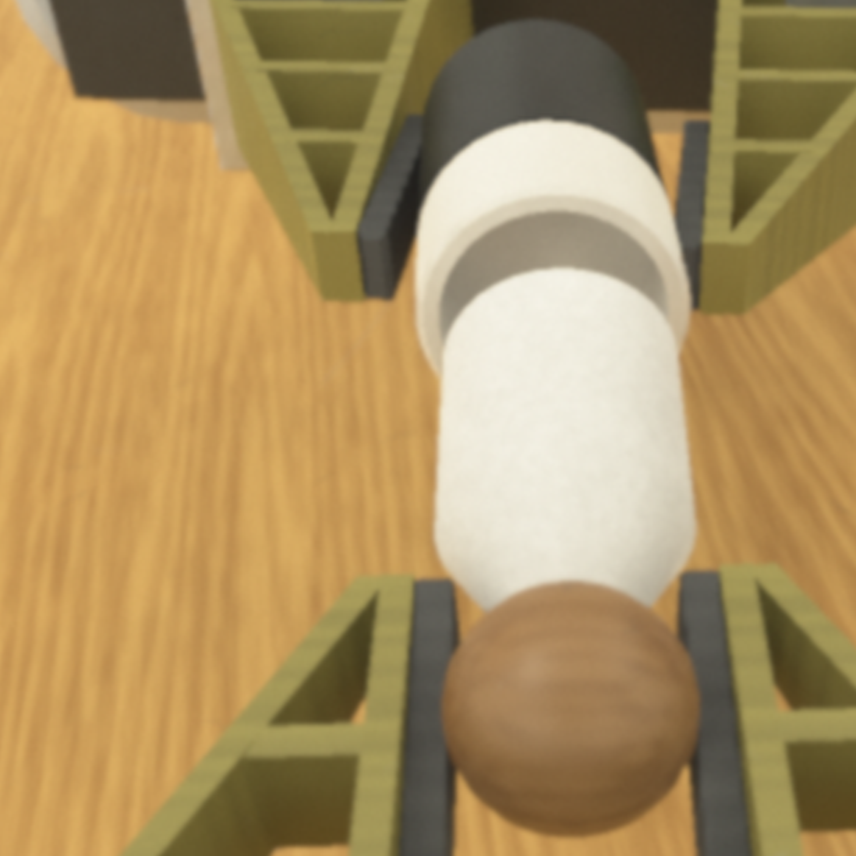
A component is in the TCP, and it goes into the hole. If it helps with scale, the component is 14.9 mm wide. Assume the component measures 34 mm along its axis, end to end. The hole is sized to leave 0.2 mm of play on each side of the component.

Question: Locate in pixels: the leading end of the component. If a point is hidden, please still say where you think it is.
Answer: [560, 361]
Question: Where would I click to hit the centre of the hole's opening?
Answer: [554, 318]
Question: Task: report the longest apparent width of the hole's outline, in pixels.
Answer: 230 px
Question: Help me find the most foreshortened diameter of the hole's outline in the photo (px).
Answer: 202 px
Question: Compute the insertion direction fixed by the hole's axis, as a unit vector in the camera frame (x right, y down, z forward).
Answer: [-0.06, -0.70, 0.71]
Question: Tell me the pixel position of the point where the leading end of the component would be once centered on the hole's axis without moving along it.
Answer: [558, 363]
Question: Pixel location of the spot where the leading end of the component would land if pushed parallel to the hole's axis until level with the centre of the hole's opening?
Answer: [555, 317]
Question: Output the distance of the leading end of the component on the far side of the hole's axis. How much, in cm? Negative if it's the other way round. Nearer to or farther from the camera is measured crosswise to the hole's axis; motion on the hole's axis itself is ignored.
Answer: -0.01
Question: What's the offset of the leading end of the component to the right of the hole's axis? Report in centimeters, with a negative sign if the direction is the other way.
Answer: 0.01
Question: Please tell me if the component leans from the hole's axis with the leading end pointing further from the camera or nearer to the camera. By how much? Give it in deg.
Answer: nearer, 7 degrees
